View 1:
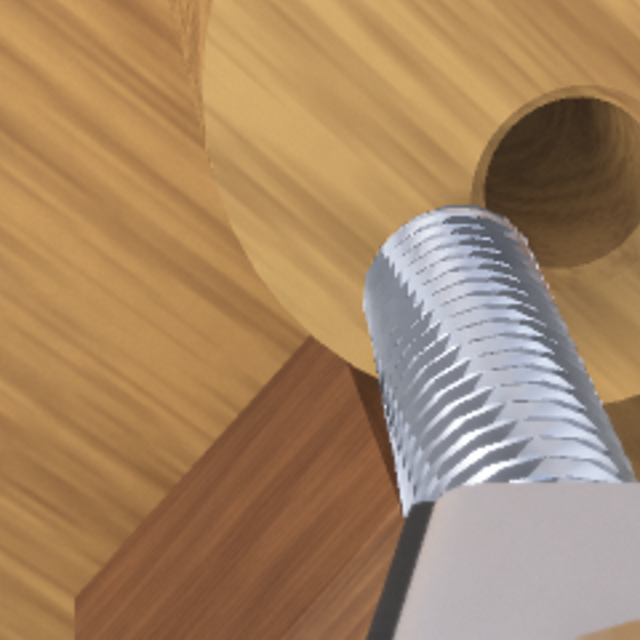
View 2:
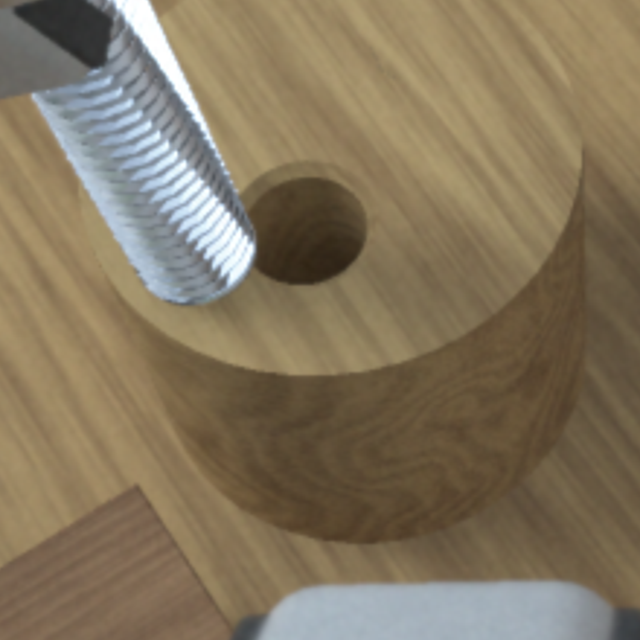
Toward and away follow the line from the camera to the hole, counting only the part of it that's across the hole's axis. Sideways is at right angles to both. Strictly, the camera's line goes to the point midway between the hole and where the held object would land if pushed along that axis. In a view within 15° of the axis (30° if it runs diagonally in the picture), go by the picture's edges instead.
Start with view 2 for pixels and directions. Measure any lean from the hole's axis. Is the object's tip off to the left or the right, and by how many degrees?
The right, 4.6°
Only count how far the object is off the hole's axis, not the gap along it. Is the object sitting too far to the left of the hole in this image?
Yes
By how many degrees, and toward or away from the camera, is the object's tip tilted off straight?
2.2 degrees, toward the camera.
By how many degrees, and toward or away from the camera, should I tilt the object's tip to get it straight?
2.2 degrees, away from the camera.
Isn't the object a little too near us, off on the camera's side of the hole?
Yes
